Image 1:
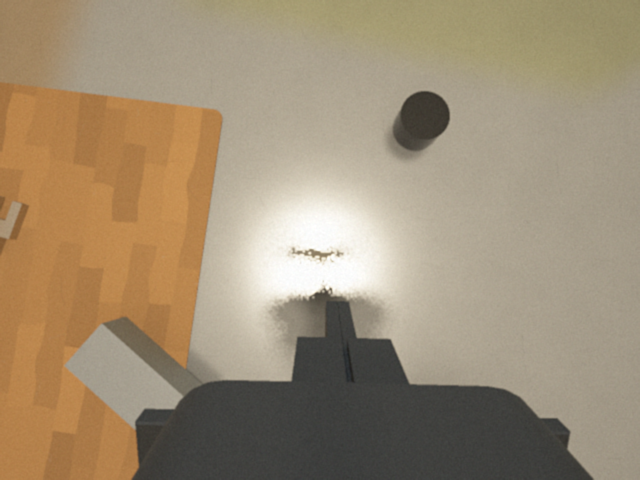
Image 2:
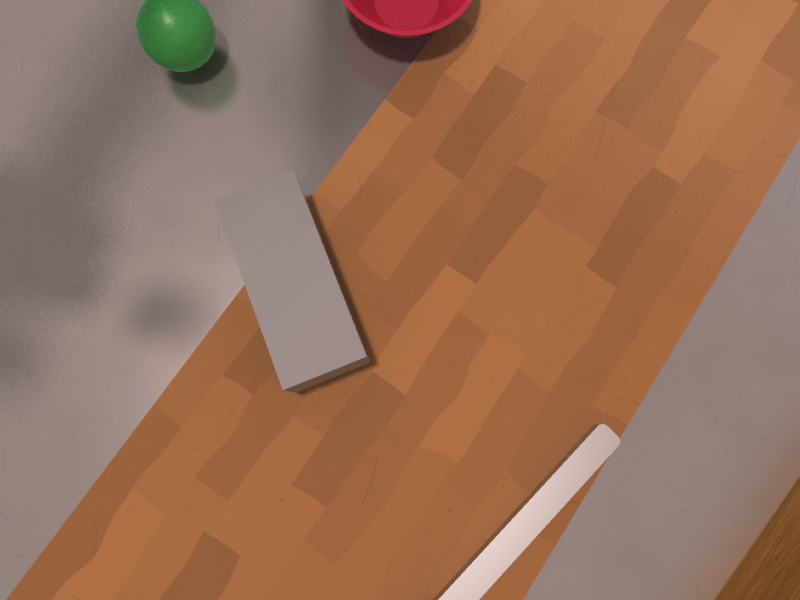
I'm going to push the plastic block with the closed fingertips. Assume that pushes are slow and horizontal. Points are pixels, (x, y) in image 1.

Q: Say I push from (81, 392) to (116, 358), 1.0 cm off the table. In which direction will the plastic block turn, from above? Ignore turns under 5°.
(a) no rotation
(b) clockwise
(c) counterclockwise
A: b
